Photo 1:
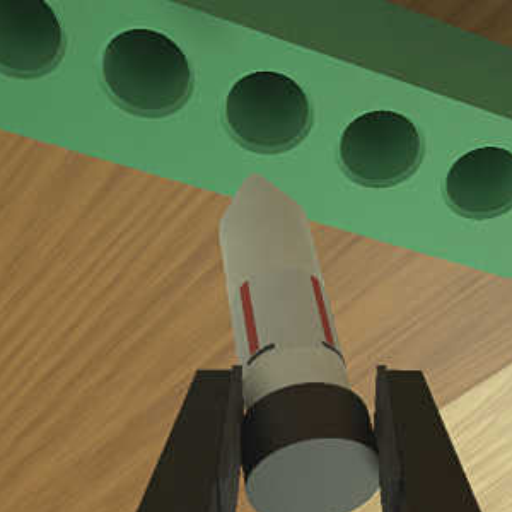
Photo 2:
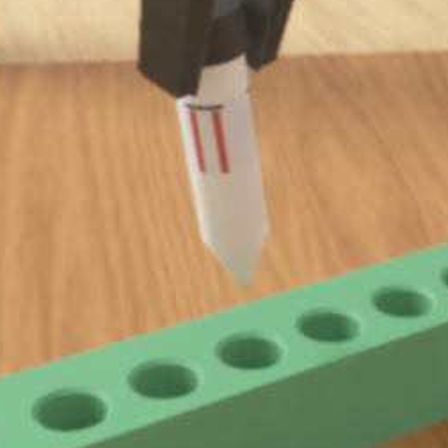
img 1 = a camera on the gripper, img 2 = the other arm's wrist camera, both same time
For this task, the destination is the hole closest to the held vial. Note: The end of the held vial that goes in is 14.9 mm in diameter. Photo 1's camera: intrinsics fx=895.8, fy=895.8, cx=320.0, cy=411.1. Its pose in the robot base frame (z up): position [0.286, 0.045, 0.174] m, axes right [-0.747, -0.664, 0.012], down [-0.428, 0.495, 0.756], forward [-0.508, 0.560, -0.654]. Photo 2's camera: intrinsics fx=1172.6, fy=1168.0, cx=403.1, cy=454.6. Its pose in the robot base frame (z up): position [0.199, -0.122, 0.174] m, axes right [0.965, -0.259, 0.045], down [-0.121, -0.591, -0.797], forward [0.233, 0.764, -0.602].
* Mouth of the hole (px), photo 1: [267, 113]
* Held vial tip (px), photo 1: [254, 182]
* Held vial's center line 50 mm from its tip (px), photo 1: [296, 389]
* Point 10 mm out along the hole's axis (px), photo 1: [265, 143]
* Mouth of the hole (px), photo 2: [251, 350]
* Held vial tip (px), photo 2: [243, 280]
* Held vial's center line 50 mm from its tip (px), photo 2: [210, 80]
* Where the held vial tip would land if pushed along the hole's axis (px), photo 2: [245, 342]
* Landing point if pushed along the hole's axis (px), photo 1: [257, 129]
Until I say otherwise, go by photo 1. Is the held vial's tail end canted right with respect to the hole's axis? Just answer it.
Yes
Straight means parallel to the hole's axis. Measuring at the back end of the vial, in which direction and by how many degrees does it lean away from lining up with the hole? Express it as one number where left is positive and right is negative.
-8.8°
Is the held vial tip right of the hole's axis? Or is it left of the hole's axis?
Left
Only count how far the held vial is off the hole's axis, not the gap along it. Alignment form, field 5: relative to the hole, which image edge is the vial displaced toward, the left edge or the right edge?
Left edge
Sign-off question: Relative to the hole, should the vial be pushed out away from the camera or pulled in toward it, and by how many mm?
In toward the camera, 3 mm
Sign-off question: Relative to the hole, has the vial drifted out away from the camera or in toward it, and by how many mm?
Out away from the camera, 3 mm
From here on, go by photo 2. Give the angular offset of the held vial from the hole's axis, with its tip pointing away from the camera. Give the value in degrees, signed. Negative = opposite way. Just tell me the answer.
6.9
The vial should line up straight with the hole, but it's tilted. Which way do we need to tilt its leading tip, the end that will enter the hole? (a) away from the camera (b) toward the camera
b
